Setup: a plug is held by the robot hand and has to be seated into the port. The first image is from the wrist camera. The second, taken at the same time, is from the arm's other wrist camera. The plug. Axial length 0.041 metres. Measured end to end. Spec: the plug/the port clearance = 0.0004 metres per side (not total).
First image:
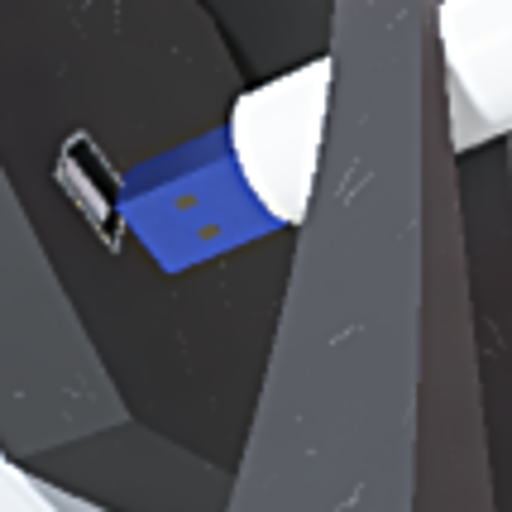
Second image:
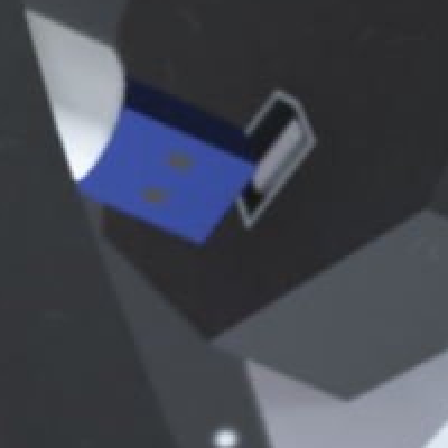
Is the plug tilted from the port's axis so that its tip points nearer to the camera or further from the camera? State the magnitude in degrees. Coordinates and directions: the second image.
0 degrees
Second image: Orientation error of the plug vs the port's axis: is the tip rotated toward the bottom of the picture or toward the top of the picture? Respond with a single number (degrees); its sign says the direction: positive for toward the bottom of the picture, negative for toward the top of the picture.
0
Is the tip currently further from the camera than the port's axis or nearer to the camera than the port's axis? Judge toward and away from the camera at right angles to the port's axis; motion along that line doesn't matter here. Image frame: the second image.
nearer
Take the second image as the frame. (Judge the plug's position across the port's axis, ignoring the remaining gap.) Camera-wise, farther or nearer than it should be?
Nearer
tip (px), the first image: [145, 215]
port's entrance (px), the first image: [94, 185]
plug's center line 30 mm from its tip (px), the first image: [463, 72]
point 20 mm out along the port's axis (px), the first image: [285, 101]
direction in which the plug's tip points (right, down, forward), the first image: [-0.87, 0.44, 0.21]
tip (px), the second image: [222, 176]
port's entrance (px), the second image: [268, 151]
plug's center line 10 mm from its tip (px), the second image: [110, 127]
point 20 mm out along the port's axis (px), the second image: [58, 56]
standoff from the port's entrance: 6.6 mm
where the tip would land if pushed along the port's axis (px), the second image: [294, 209]
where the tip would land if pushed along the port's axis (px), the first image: [82, 242]
